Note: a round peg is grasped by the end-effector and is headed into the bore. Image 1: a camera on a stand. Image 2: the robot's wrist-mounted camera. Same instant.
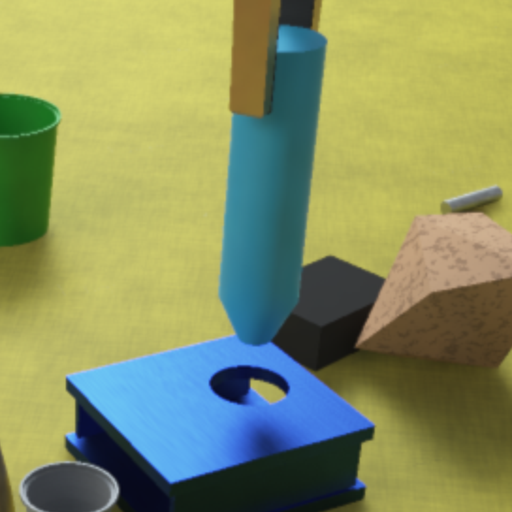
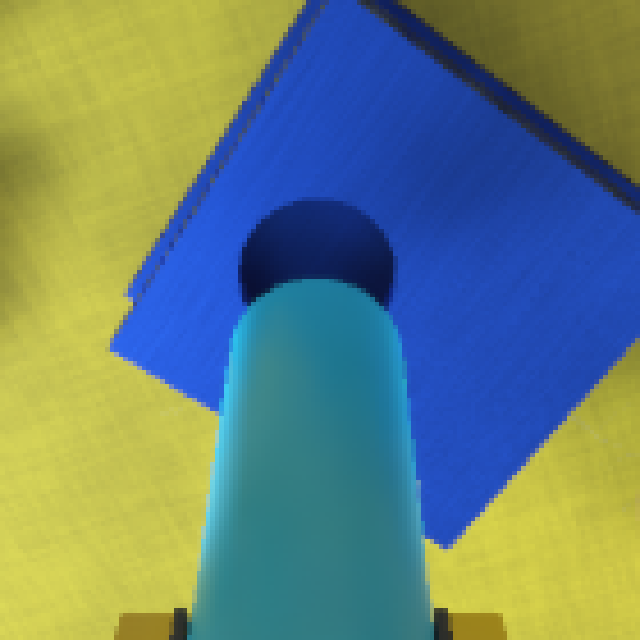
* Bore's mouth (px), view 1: [249, 385]
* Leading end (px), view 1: [254, 337]
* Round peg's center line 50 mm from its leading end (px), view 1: [265, 220]
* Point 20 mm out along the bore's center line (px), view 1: [253, 341]
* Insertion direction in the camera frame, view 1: [0.00, 0.84, 0.54]
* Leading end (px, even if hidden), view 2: [316, 319]
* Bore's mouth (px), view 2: [317, 276]
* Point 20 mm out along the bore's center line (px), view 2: [316, 316]
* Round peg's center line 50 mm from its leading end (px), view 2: [314, 449]
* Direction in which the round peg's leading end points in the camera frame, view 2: [0.00, -0.59, 0.81]
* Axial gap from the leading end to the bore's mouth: 22 mm
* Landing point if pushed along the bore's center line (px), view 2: [317, 275]
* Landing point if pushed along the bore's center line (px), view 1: [249, 385]
